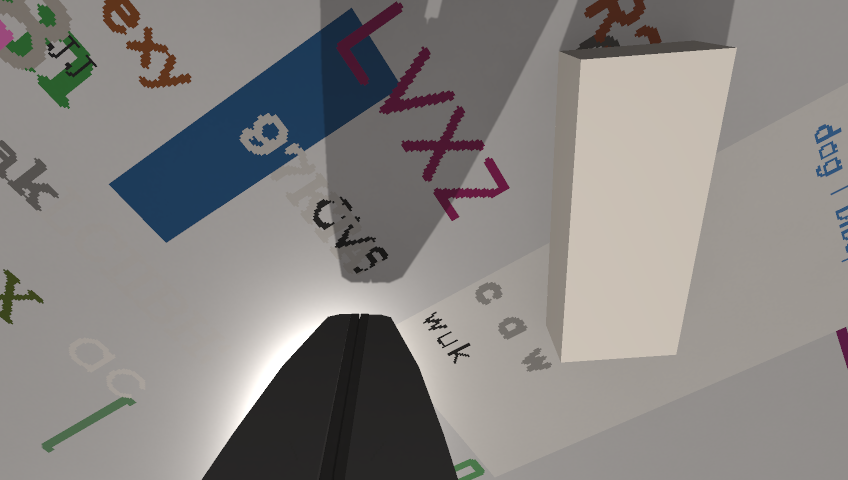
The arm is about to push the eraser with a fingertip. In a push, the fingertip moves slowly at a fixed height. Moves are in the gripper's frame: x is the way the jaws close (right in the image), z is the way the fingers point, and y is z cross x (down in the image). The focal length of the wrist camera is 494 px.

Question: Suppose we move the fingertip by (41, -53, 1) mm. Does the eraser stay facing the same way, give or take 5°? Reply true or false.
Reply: false
